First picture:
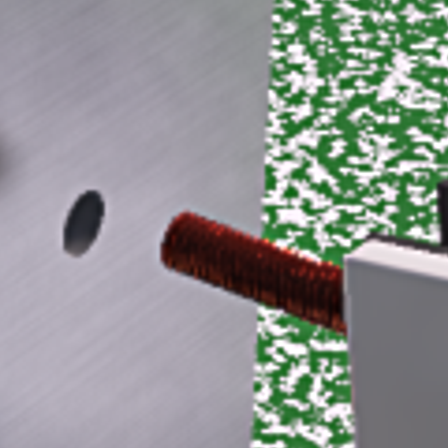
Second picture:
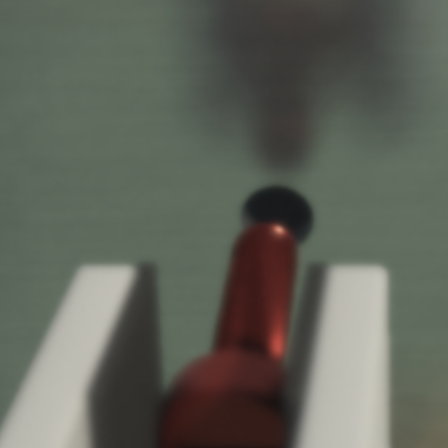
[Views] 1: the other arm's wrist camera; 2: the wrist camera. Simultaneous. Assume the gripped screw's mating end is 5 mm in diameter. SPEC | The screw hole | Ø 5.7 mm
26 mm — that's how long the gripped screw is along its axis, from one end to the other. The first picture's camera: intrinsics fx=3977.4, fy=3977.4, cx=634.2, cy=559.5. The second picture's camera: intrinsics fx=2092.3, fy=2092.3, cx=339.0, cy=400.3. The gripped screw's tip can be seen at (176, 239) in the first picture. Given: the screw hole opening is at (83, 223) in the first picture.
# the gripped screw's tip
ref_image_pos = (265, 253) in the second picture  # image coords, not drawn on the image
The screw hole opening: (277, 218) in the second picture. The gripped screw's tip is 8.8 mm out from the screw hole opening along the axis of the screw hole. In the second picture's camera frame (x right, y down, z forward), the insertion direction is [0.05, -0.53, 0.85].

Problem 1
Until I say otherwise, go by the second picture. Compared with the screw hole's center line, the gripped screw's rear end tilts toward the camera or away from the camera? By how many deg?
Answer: 0 degrees
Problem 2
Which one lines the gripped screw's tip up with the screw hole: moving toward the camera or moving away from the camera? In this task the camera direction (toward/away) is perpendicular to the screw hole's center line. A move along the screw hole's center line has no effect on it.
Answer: Away
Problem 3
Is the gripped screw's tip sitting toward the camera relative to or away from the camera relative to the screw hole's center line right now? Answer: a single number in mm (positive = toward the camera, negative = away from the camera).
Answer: 1.7
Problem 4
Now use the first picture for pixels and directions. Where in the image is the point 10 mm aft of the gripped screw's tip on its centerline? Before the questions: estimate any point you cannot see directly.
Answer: (285, 280)
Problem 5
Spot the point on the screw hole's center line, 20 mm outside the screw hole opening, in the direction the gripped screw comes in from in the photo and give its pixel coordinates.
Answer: (297, 303)
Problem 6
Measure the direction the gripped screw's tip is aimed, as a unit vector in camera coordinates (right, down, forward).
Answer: [-0.87, -0.34, 0.35]
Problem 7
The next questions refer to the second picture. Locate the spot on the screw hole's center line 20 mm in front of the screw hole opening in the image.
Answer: (254, 352)
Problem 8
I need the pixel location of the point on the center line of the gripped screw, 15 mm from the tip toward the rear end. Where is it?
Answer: (247, 359)
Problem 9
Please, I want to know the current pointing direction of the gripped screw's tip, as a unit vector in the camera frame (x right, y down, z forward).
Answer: [0.05, -0.53, 0.85]
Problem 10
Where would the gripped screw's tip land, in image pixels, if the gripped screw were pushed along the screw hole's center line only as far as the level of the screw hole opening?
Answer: (275, 198)
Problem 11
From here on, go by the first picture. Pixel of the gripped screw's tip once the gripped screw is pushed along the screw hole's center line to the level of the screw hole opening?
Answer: (83, 205)
